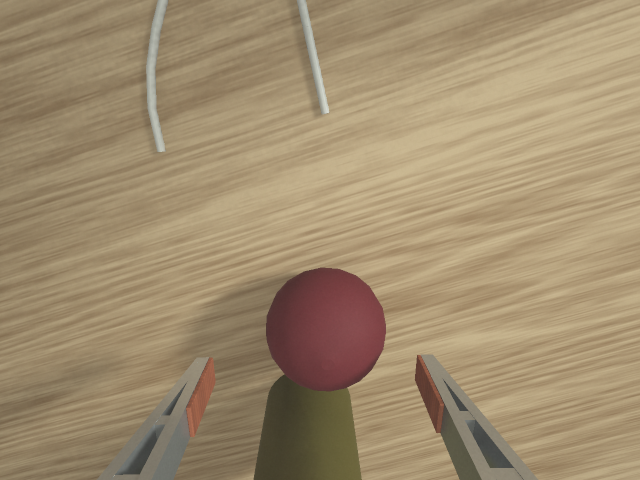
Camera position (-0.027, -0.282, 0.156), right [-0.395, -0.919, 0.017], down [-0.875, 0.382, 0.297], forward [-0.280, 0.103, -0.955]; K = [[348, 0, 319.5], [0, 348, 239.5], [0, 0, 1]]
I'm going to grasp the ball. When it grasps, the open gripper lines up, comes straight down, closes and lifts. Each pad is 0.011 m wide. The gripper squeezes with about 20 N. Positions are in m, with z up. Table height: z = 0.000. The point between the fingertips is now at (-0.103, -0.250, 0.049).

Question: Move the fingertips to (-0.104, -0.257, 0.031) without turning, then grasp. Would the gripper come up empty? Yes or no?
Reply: No

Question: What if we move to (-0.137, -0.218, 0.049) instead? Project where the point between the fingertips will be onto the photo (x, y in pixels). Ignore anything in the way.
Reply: (274, 462)
